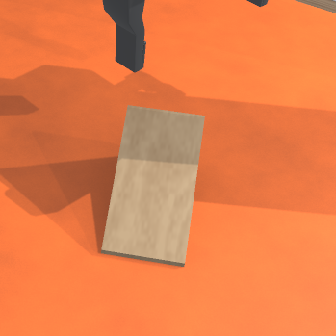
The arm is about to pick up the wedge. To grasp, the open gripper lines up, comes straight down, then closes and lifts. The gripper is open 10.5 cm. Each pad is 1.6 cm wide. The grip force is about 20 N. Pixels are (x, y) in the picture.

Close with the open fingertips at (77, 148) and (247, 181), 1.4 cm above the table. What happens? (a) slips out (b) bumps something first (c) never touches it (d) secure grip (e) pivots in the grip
d
